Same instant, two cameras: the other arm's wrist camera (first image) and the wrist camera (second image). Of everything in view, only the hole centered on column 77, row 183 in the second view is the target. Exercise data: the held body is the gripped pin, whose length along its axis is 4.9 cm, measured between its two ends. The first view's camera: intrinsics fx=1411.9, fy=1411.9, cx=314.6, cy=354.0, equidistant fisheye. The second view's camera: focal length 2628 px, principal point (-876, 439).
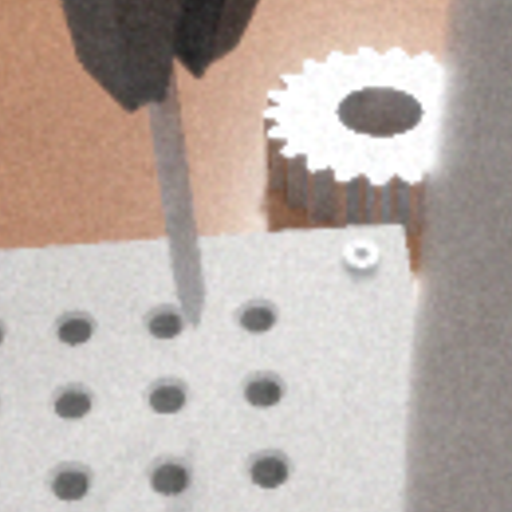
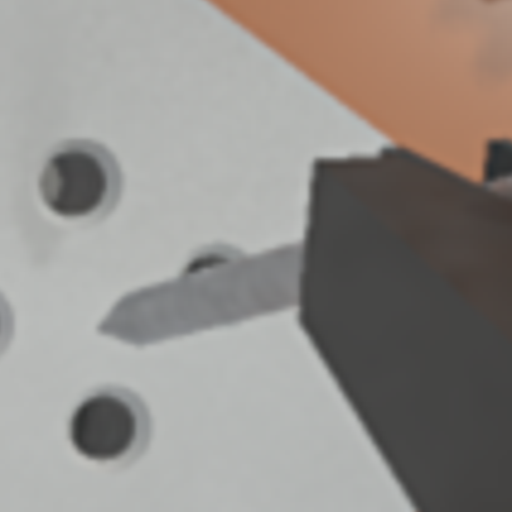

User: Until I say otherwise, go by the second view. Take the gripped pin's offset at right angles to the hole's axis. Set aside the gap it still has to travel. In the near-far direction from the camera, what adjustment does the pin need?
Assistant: Move it farther from the camera.
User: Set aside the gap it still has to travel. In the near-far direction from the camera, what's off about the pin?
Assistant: It's too near the camera.
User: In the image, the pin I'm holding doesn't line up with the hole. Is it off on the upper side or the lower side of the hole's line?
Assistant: lower
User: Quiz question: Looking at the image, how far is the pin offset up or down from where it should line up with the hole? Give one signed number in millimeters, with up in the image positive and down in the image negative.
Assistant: -8.3 mm
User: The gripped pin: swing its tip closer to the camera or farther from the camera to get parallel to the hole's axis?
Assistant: Farther
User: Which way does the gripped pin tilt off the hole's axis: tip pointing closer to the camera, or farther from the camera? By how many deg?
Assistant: 4 degrees closer
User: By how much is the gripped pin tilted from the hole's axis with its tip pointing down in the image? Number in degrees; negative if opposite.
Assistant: +10
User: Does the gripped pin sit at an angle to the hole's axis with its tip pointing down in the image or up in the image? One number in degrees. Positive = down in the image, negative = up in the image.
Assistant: +10
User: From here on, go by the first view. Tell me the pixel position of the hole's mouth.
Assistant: (165, 321)
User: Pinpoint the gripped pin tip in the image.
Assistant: (196, 328)
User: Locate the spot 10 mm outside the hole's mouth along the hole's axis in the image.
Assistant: (157, 262)
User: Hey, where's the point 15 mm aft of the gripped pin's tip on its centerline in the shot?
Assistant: (179, 212)
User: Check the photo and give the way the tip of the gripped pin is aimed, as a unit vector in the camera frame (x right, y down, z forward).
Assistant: [0.06, 0.75, 0.65]
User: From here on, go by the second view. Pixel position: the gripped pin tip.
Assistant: (100, 329)
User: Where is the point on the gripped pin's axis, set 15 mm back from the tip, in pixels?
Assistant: (237, 290)
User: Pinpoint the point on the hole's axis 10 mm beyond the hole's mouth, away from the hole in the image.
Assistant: (147, 182)
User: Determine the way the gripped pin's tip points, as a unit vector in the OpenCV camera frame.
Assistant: [-0.09, 0.09, 0.99]
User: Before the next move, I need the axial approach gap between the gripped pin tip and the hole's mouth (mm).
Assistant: 7.4
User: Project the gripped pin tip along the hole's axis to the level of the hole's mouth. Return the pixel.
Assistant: (50, 323)
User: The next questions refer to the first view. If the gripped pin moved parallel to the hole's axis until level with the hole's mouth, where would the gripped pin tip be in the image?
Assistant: (201, 371)
